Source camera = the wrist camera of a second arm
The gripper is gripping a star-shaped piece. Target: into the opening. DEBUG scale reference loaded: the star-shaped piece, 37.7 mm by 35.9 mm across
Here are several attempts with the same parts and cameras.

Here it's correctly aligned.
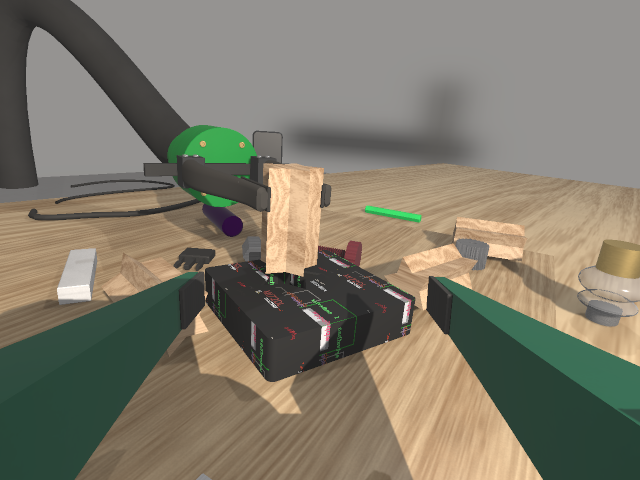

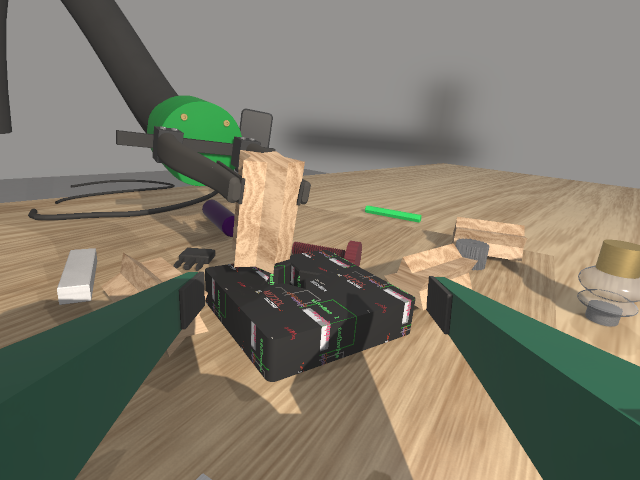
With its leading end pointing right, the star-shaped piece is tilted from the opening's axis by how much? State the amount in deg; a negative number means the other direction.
-5
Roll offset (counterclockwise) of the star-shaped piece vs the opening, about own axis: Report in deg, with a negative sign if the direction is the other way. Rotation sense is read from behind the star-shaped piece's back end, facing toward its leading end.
0
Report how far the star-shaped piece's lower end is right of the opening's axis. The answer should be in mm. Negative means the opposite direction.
-18.4
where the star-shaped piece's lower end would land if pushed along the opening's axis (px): [258, 277]
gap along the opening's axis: 13.1 mm

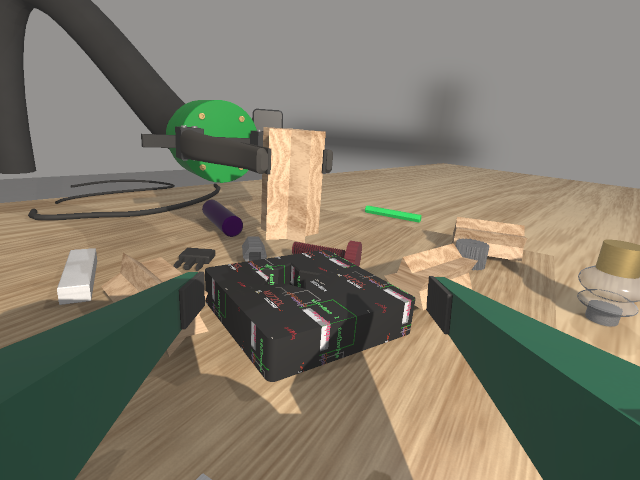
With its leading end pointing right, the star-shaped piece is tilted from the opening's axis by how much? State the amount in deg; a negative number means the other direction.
0
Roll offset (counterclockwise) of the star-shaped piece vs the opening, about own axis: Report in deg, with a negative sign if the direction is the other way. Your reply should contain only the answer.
0
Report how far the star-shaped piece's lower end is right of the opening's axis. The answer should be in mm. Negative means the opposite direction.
-0.5
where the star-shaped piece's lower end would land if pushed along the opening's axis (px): [286, 274]
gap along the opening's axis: 28.2 mm

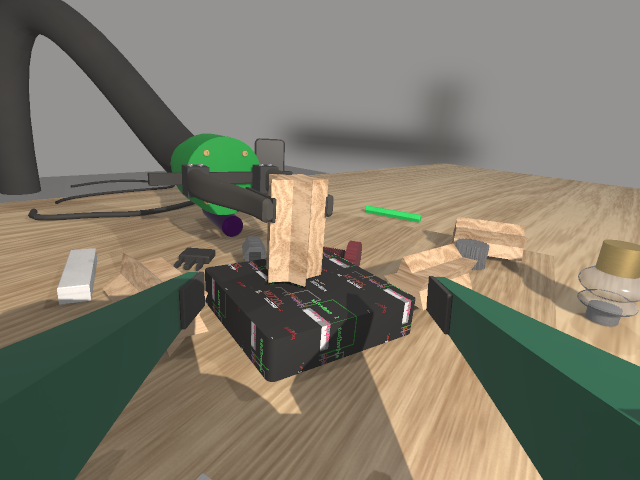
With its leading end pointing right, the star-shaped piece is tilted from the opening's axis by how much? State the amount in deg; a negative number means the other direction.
0
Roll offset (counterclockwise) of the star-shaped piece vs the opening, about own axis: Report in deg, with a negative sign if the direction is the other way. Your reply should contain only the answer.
-5
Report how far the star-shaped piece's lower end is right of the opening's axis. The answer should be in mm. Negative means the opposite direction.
2.9
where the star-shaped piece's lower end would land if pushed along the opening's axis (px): [291, 275]
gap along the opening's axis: 0.1 mm

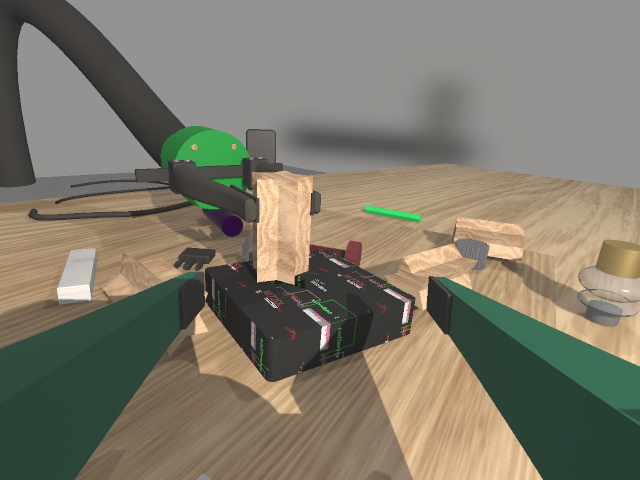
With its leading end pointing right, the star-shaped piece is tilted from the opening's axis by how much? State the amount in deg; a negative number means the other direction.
1
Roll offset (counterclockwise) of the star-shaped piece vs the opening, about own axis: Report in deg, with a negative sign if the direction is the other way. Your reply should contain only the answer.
0
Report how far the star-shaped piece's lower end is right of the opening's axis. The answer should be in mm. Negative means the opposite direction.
-5.2
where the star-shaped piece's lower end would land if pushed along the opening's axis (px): [279, 274]
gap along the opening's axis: 1.1 mm

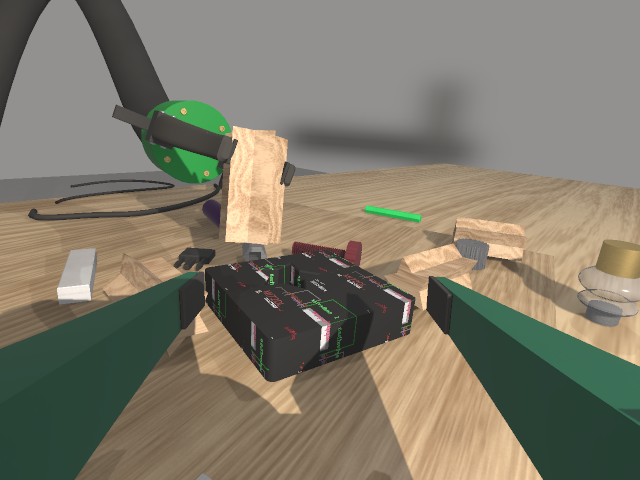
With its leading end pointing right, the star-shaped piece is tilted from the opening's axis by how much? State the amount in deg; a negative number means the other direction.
-2
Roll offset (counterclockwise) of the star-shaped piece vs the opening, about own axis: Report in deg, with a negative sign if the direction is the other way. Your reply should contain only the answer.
7
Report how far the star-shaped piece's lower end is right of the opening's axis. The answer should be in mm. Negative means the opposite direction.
-24.6
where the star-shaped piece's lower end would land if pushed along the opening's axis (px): [248, 280]
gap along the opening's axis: 25.8 mm

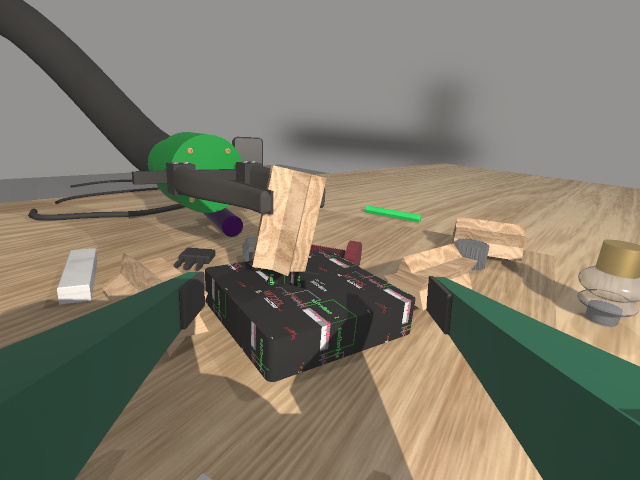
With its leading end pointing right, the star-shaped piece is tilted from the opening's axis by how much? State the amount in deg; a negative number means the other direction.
-9
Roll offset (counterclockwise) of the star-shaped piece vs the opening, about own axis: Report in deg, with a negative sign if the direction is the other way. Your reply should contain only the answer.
-7
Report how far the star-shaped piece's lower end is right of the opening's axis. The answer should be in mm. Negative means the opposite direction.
-7.4
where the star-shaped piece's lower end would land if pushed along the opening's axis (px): [276, 272]
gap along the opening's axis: 4.0 mm

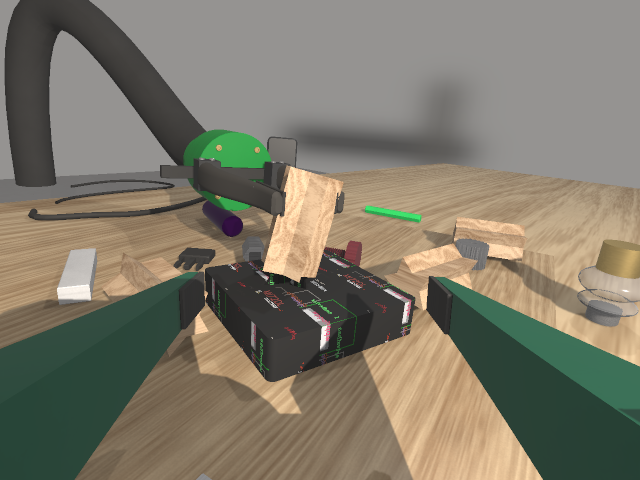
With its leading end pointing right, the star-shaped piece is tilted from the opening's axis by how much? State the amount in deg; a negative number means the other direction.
-12
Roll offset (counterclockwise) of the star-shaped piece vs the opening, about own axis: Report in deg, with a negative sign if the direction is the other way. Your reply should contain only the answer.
-6
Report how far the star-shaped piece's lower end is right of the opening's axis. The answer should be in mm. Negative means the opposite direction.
-0.7
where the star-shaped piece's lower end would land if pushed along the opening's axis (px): [285, 278]
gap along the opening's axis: 5.3 mm
